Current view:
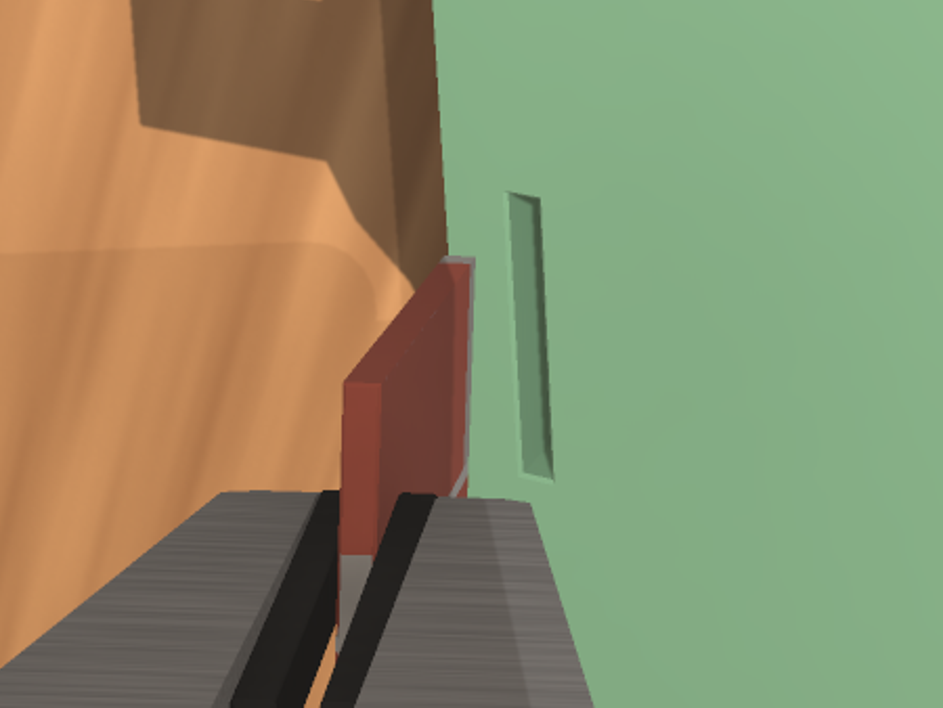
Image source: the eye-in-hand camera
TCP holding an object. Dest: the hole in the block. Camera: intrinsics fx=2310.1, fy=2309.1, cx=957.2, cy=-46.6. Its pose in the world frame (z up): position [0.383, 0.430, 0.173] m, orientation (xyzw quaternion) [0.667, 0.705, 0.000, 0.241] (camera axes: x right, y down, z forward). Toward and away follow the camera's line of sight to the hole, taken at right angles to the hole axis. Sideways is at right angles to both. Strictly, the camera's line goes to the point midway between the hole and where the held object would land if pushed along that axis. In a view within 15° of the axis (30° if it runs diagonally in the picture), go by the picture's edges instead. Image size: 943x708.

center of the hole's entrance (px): (529, 341)
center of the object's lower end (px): (454, 426)
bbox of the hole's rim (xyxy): [506, 194, 550, 481]
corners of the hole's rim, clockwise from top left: (506, 194), (537, 200), (550, 481), (521, 474)
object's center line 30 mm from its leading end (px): (363, 583)
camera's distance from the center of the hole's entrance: 18.3 cm
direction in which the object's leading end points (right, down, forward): [-0.04, -0.09, 0.99]
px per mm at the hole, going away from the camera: 10.0
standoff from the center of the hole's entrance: 17.7 mm
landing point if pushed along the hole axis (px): (579, 308)
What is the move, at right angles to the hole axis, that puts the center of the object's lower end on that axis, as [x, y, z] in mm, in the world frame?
[3.6, -4.6, 0.0]
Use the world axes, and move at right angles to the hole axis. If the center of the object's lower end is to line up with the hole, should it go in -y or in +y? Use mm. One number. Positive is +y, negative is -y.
-4.6
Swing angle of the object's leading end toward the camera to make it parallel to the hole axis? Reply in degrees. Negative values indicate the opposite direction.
26
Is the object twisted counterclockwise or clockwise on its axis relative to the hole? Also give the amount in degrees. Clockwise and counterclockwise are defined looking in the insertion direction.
counterclockwise, 1°
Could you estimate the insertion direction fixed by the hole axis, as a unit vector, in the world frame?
[0.00, 0.00, -1.00]
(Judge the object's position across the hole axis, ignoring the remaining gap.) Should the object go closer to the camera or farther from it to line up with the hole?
Farther
